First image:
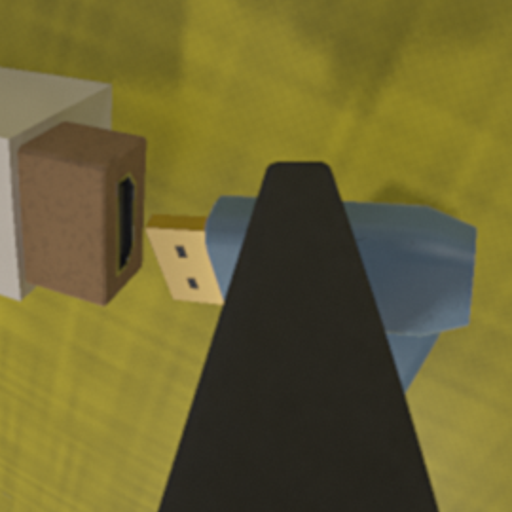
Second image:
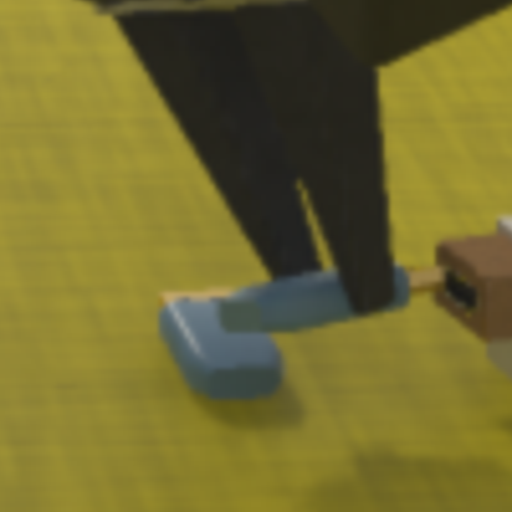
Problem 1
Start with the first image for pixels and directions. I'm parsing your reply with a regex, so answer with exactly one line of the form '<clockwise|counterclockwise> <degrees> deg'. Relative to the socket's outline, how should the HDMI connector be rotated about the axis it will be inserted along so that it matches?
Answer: clockwise 19 deg
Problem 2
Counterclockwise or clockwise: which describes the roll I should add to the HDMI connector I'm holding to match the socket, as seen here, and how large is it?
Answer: Clockwise, 19°.
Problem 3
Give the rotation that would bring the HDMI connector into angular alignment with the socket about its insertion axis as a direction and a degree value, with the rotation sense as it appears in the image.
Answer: clockwise 19 deg
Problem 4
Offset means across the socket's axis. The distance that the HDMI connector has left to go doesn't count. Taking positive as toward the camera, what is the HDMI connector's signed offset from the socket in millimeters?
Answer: +1.7 mm
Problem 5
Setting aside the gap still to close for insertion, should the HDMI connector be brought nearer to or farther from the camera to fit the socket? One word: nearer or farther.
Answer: farther
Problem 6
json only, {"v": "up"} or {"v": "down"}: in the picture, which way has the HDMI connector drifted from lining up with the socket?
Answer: {"v": "down"}
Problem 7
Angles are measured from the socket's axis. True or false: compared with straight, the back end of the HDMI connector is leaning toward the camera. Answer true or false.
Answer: true
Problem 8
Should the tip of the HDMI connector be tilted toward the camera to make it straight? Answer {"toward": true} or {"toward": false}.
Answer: {"toward": true}
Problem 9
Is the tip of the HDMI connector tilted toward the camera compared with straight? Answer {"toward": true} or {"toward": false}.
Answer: {"toward": false}
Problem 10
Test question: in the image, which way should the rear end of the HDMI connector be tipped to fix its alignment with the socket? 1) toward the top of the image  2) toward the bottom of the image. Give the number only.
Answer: 2
